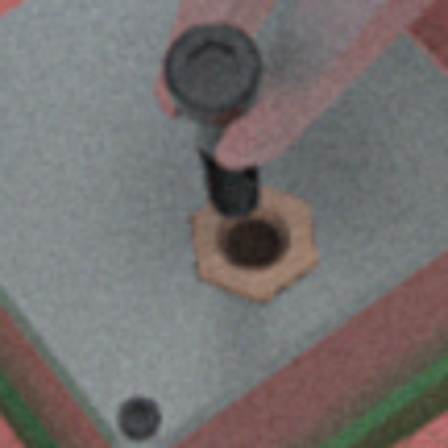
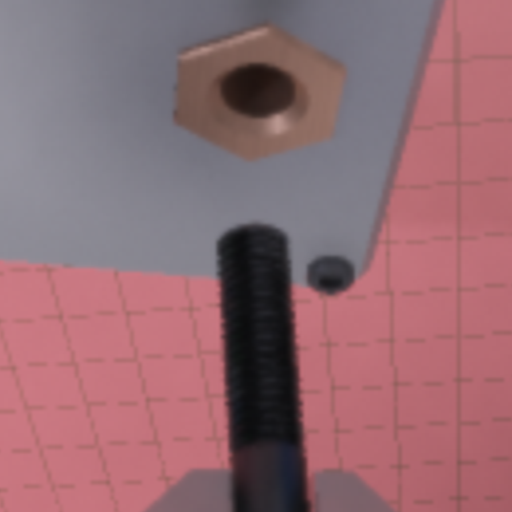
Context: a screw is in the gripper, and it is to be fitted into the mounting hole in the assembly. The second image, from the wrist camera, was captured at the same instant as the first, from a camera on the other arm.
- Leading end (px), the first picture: (234,195)
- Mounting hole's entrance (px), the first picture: (253,238)
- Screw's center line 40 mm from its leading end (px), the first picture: (216,89)
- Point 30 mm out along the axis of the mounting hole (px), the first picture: (247,140)
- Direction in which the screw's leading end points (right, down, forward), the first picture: [0.15, 0.41, 0.90]
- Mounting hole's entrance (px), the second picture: (257,100)
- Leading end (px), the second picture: (252,241)
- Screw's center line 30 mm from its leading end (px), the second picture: (270,501)
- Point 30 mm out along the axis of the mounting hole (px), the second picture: (248,318)
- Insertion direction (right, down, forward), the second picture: [0.04, -0.85, 0.52]
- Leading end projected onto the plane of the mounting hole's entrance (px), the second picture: (257,119)
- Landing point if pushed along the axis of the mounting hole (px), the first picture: (238,250)
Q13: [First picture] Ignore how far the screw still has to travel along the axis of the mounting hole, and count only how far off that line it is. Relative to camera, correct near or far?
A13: Far
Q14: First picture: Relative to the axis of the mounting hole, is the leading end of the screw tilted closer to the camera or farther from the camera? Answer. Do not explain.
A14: Farther
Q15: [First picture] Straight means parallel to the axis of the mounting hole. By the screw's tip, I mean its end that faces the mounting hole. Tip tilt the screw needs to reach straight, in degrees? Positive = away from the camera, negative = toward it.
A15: -8°
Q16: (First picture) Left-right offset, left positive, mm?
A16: 2.3 mm
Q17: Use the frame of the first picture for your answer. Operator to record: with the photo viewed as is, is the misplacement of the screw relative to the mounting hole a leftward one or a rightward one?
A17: Leftward
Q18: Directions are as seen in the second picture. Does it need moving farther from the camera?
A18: No.
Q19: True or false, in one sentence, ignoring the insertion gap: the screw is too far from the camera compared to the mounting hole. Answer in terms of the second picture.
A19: True, it is too far from the camera.
